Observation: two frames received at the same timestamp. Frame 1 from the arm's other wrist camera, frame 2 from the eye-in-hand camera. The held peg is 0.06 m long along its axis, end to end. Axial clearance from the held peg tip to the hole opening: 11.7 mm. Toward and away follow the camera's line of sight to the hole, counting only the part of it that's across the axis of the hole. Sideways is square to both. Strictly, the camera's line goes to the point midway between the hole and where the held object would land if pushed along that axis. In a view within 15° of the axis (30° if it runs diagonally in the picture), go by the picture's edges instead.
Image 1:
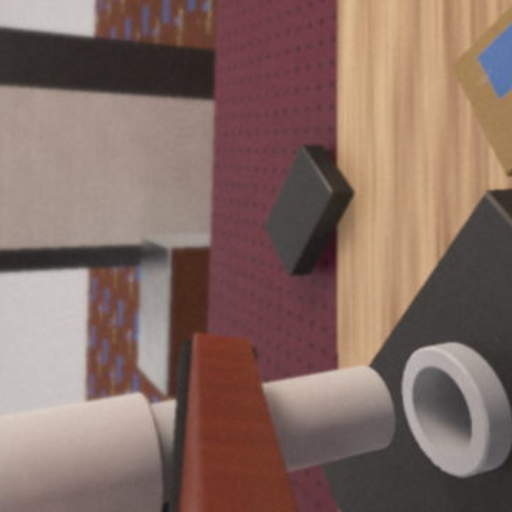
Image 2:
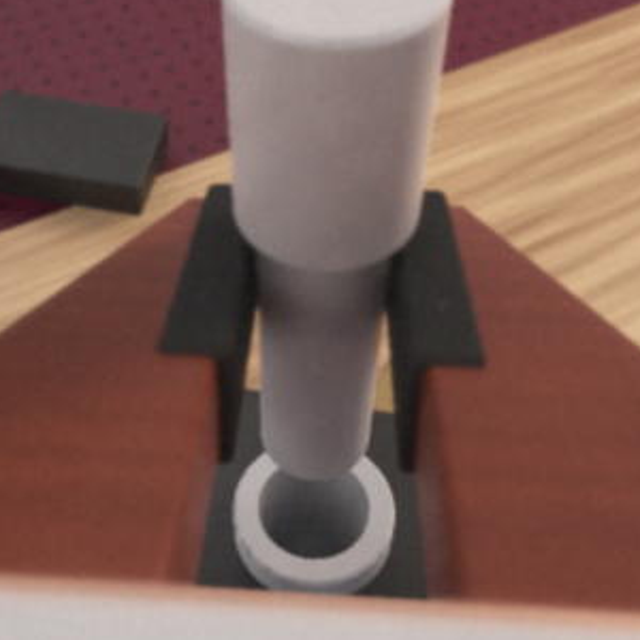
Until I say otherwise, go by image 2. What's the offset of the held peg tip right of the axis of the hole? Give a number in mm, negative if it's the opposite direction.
-0.2
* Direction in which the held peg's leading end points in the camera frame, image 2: [0.02, 0.67, 0.74]
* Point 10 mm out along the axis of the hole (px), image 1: (390, 421)
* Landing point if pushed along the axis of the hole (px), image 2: (313, 481)
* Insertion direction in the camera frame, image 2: [0.03, 0.67, 0.74]
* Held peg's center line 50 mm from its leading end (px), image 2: (331, 92)
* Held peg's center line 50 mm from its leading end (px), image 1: (56, 473)
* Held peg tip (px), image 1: (370, 406)
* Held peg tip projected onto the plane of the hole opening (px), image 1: (427, 393)
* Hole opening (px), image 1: (440, 410)
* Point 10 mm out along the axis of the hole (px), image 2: (315, 465)
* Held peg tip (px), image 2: (314, 432)

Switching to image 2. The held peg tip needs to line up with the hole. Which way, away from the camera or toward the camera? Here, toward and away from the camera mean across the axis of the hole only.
Toward
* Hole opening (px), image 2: (313, 506)
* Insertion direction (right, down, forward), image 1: [0.92, -0.04, 0.38]
